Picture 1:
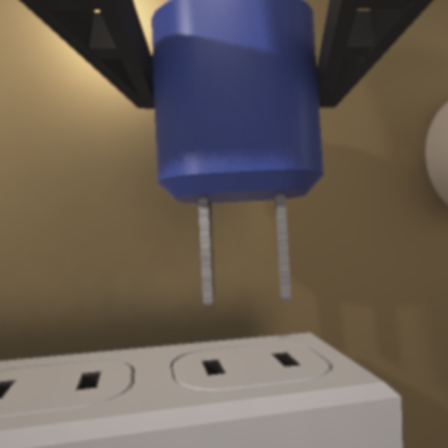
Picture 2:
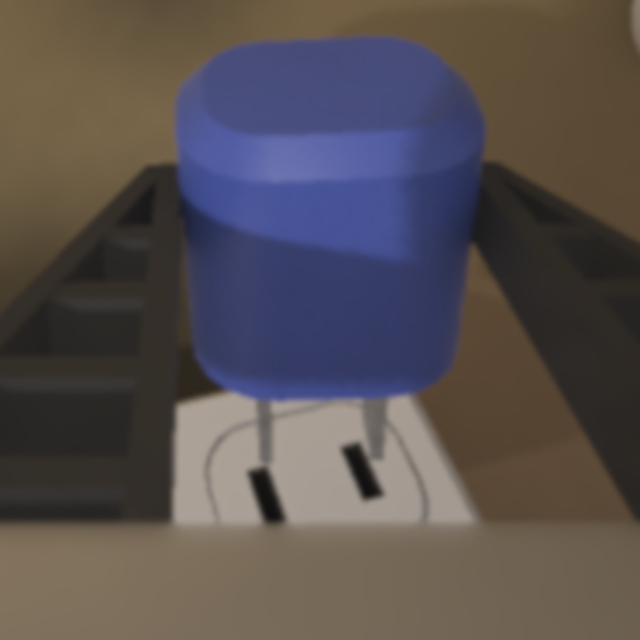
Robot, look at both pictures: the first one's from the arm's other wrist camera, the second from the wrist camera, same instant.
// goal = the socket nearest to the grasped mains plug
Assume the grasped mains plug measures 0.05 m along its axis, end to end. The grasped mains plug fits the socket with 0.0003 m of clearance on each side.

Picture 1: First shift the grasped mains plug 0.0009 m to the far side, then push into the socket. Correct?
Not yet. Swing the grasped mains plug's rear end 4° to the near side, pivoting on its leading end. Turn it 15° counterclockwise, as seen from its rear end. Then make that move, and slide it straight in.
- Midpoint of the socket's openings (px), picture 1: (250, 363)
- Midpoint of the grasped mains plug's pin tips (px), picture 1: (247, 301)
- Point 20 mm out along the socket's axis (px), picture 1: (247, 245)
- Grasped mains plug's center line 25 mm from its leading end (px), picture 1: (240, 155)
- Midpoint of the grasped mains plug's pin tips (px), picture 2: (318, 439)
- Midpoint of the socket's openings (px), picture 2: (314, 483)
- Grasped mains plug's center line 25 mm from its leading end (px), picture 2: (321, 286)
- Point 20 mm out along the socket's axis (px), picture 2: (323, 385)
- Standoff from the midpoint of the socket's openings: 0.0107 m
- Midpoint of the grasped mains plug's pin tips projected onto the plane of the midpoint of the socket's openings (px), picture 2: (314, 489)
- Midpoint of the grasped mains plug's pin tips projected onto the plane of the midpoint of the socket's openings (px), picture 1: (249, 364)
